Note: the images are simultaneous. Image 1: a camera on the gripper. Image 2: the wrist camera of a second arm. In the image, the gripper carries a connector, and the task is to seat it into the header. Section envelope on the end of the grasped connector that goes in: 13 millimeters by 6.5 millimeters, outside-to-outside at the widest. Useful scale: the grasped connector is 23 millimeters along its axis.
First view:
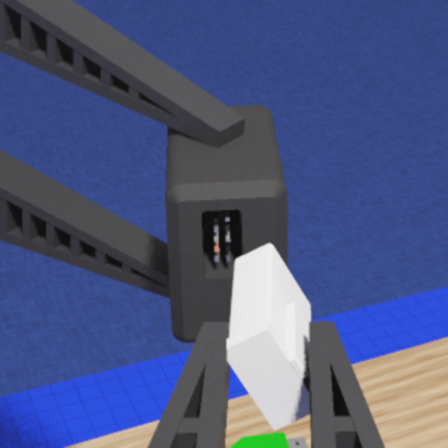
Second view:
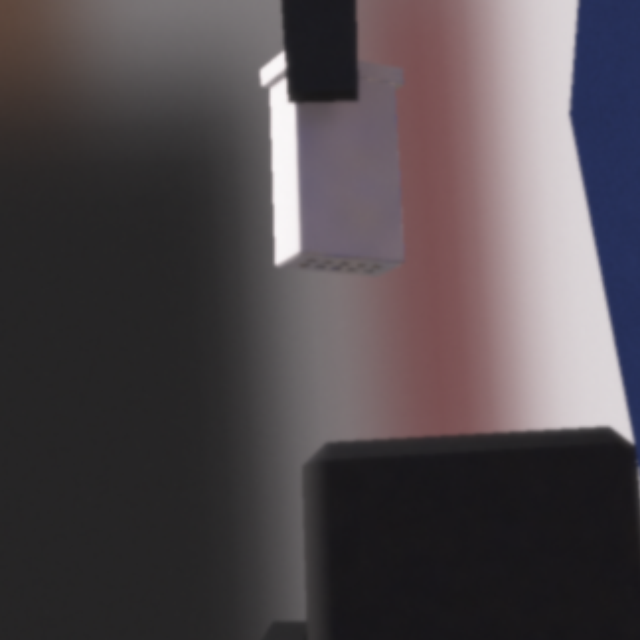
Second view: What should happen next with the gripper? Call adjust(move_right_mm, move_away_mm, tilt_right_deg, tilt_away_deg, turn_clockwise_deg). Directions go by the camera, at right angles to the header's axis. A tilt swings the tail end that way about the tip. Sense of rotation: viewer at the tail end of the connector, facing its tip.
adjust(6.6, -6.8, 0, 5, 28)
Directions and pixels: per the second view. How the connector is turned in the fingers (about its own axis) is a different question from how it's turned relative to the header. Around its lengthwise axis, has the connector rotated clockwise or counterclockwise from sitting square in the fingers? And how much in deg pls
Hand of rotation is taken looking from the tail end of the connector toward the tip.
counterclockwise, 28°
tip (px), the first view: (272,283)
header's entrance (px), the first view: (222,244)
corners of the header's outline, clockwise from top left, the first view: (201,211), (241,209), (243,276), (203,279)
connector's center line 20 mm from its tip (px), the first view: (271,365)
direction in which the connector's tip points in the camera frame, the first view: [-0.01, -0.34, 0.94]
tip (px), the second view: (340,266)
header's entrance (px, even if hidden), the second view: (413,454)
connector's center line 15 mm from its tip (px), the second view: (335,137)
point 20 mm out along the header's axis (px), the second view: (402,268)
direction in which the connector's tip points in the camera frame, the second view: [0.07, 0.96, -0.27]
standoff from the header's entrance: 23.1 mm
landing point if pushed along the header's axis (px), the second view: (349,472)
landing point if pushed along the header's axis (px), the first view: (262,209)
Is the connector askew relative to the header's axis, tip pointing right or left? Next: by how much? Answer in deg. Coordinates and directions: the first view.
right, 5°
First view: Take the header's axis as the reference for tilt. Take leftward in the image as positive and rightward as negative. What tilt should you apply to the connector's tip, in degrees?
5°
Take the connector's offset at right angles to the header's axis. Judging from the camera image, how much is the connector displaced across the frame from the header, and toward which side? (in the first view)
7.5 mm toward the right
